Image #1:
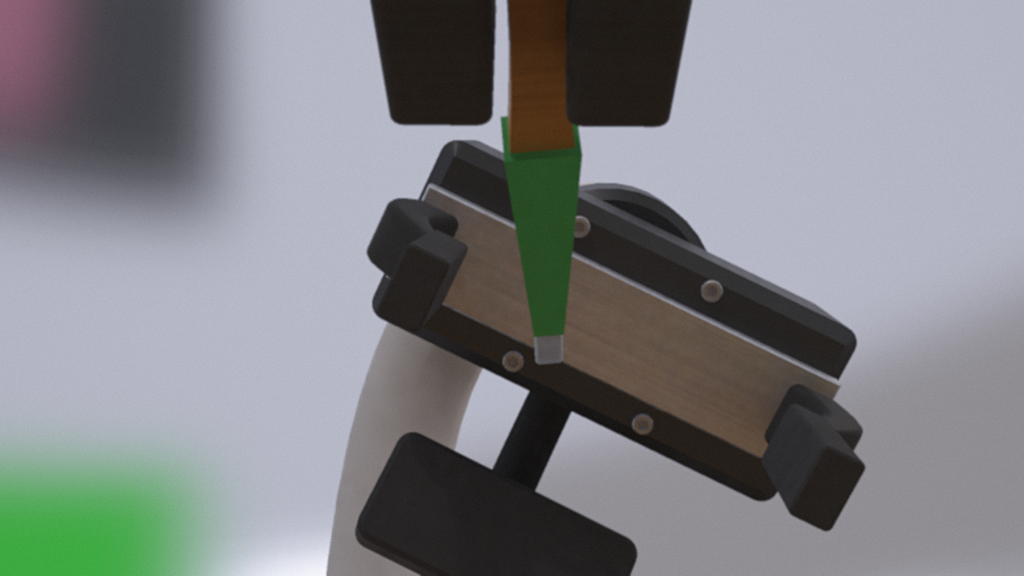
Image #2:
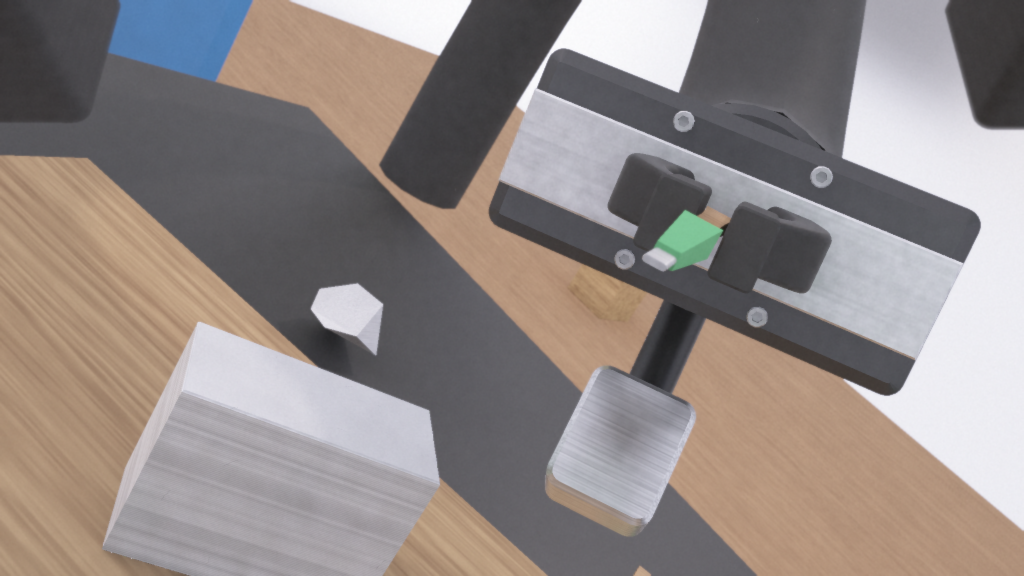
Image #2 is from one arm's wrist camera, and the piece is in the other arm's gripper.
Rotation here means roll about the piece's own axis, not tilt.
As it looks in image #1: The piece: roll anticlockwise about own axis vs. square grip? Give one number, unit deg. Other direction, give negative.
5
